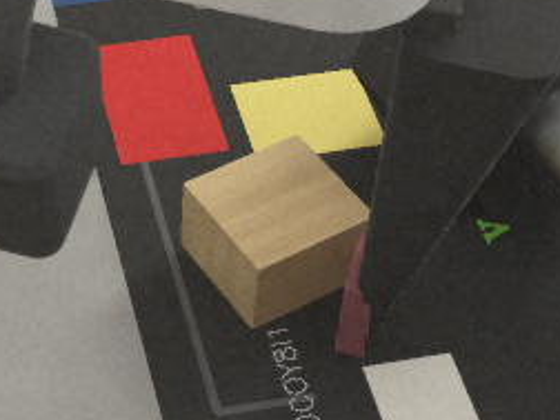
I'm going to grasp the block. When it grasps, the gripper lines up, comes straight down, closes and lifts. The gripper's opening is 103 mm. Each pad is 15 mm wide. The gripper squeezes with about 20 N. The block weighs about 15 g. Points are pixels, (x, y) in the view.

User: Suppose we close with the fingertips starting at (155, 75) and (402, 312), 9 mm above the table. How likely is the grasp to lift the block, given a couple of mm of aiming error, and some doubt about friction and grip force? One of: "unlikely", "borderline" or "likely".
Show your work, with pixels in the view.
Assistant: Way in: clear.
The fingers overlap it by 13 mm from their tips.
Width at the pads: 34 mm
Once gripped, the pads press on it head-on.
Weight: about 15 g
Center of mass: (275, 230), 12 mm horizontally from the middle of where it's gripped
The pads can hold that.
Answer: likely
